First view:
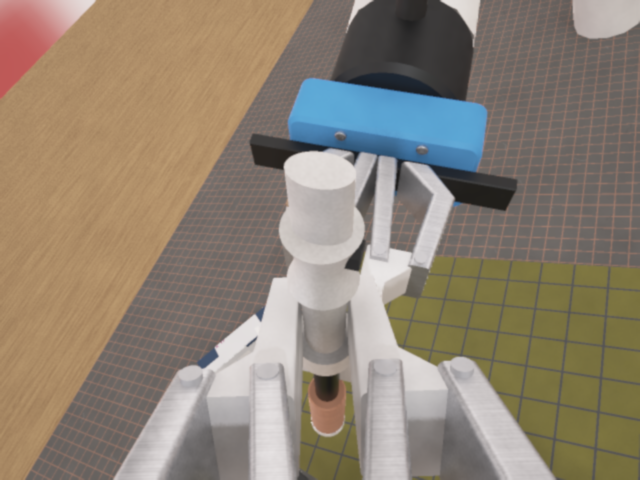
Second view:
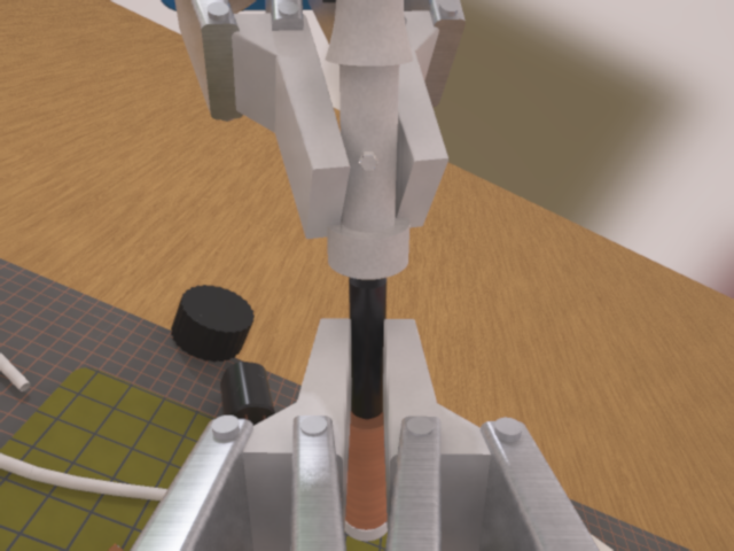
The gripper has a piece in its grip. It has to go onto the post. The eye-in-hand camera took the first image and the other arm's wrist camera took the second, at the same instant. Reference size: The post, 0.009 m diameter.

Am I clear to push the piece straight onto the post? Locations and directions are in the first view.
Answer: Yes. It's lined up and straight, so push it straight on.
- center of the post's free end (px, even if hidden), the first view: (325, 350)
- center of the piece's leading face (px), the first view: (325, 346)
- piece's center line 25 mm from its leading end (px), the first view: (324, 311)
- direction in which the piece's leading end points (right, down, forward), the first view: [0.02, 0.55, 0.84]
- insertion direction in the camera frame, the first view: [0.02, 0.55, 0.83]
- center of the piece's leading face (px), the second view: (368, 260)
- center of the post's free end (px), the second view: (368, 273)
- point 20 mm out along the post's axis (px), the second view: (368, 192)
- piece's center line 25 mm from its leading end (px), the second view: (368, 154)
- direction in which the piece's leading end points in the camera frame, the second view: [-0.01, 0.88, 0.48]
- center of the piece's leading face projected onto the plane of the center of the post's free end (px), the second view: (367, 273)
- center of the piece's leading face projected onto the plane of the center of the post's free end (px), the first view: (325, 350)
